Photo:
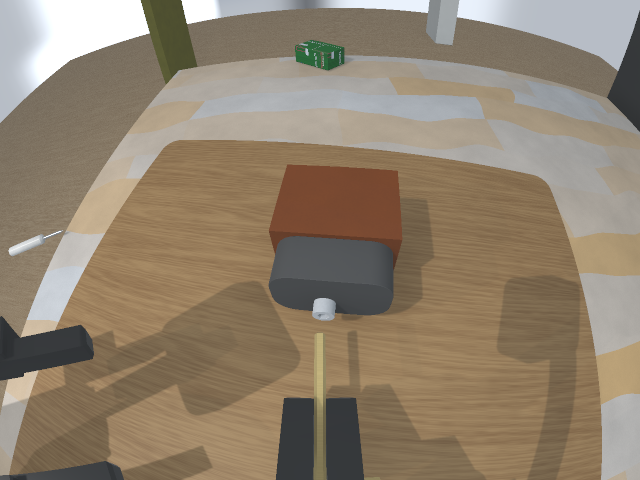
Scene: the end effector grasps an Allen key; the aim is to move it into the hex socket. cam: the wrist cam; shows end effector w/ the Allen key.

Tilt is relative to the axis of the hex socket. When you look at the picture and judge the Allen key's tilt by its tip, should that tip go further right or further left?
The tip should go further right.
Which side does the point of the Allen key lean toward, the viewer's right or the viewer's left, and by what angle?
The viewer's left, 6.5°
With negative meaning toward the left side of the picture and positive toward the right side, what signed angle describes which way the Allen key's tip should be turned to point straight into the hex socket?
+6.5°
